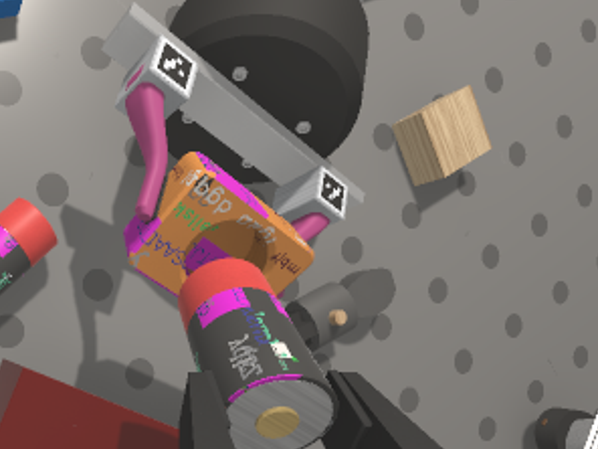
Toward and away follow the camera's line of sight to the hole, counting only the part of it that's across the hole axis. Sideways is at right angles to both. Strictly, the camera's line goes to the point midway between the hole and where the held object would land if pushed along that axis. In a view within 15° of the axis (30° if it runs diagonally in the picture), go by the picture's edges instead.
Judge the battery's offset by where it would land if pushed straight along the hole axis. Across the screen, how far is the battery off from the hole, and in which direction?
5.9 mm to the left

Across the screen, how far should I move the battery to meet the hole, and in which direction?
5.9 mm to the right

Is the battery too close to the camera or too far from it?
Too close

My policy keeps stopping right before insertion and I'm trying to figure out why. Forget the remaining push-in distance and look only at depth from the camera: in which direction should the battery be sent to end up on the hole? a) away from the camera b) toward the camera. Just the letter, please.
a

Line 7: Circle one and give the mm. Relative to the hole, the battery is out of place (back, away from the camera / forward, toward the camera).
Forward, toward the camera, 5.8 mm
